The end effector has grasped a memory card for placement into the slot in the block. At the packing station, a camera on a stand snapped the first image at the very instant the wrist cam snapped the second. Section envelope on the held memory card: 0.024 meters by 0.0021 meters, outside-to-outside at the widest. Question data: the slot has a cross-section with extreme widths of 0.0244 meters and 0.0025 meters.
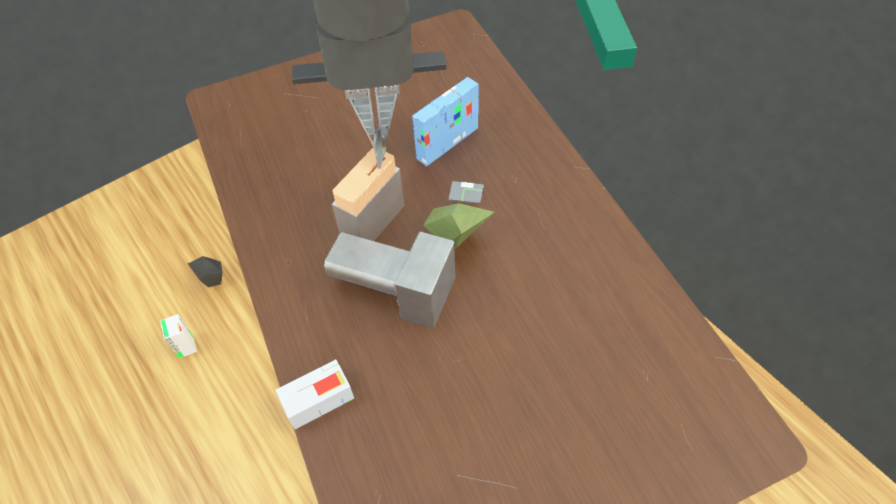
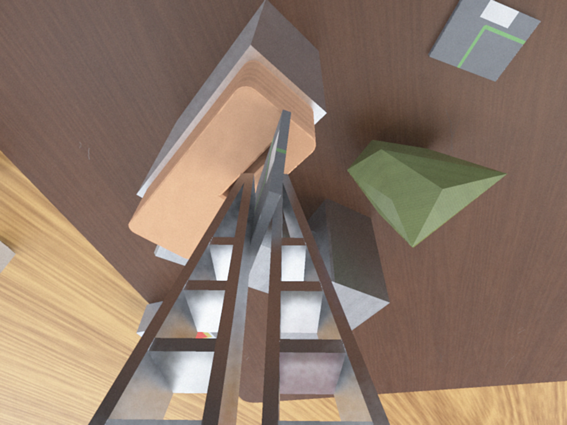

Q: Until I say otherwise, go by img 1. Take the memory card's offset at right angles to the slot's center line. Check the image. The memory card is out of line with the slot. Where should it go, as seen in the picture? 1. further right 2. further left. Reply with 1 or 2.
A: 2
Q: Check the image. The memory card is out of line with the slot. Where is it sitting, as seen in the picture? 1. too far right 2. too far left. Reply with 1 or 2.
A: 1
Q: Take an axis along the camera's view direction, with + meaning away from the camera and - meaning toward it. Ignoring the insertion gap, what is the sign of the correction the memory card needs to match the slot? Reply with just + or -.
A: -
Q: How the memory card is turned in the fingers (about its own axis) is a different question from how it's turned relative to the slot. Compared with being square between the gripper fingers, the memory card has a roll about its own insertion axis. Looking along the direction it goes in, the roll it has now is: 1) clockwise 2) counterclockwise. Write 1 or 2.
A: 1
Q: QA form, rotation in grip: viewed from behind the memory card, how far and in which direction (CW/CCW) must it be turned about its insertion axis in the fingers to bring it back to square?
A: 17° CCW
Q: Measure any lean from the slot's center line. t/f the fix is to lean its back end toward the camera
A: true
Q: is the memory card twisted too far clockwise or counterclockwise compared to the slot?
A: counterclockwise
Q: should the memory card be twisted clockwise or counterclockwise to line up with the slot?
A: clockwise
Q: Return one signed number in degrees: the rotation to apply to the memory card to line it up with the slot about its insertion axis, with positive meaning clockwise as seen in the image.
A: 24
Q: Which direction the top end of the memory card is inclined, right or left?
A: It is inclined to the left.
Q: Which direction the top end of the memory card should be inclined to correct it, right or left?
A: It should be inclined to the right.
